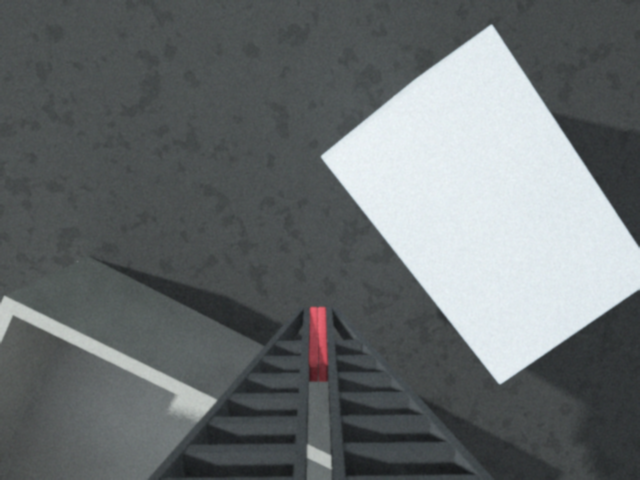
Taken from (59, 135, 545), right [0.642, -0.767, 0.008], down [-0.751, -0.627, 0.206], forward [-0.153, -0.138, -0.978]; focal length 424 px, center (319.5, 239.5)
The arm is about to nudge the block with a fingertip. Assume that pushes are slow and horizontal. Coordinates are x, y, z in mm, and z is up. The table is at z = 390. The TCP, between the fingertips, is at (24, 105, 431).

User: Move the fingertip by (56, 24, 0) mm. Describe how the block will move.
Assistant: It slides, and turns clockwise by about 40° (seen from above).

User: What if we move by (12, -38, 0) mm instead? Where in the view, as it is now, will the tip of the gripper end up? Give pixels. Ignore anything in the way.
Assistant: (443, 362)
